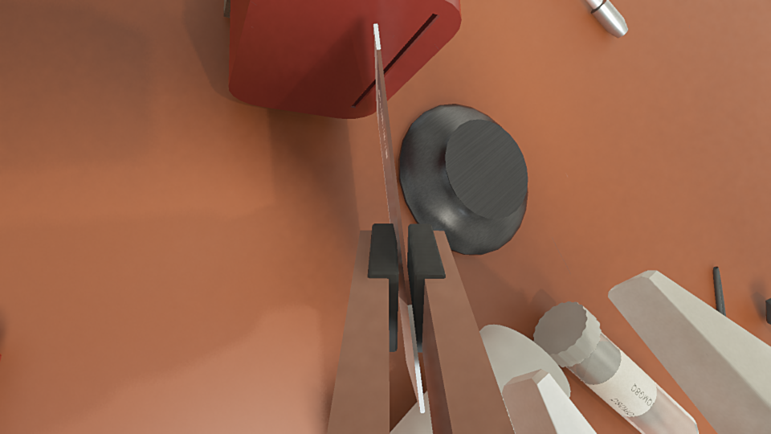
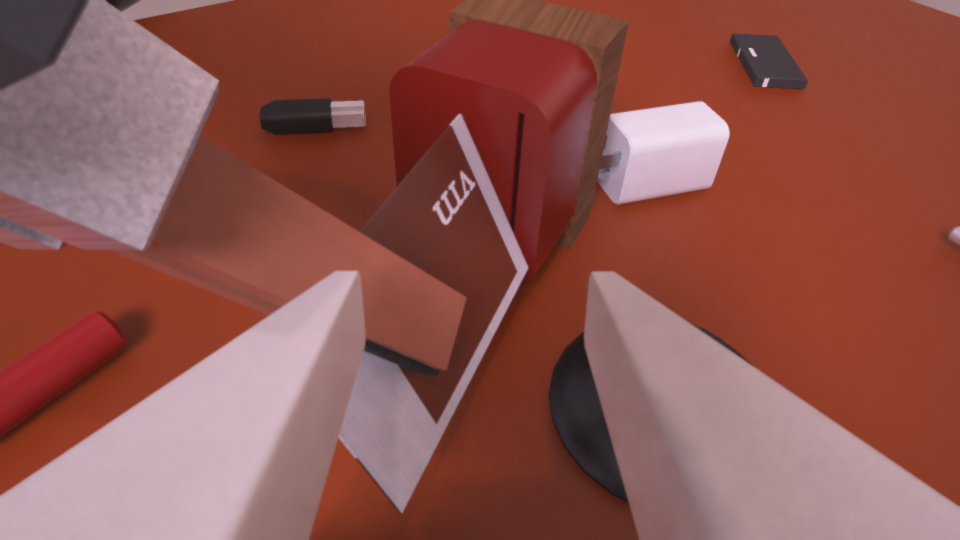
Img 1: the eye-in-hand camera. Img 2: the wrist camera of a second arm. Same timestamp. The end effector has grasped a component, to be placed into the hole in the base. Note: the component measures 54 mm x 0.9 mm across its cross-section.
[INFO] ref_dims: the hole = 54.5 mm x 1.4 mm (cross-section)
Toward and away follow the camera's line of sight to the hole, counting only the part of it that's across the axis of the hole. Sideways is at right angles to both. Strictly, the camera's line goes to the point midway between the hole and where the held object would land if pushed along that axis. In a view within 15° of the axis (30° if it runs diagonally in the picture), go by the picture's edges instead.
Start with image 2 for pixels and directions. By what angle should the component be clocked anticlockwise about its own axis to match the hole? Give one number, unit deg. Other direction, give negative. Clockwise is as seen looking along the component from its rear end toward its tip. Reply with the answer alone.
-25.6
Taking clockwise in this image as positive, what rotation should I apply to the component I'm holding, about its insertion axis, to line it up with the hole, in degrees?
+25.6°
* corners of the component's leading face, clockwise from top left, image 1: (373, 26), (377, 26), (379, 111), (376, 111)
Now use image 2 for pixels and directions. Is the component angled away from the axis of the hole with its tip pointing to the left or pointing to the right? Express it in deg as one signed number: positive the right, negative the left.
-4.7
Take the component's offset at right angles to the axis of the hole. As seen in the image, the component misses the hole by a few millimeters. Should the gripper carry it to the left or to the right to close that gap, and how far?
To the right, 4.0 mm
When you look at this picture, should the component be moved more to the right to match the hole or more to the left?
right
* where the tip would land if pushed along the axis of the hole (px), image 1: (376, 65)
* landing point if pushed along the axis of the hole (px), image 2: (502, 189)
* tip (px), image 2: (496, 196)
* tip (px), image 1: (377, 77)
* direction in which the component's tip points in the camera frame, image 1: [-0.12, -0.98, 0.13]
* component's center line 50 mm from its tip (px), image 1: (397, 247)
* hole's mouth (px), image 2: (513, 196)
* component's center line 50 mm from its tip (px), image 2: (420, 314)
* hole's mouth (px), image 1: (387, 69)
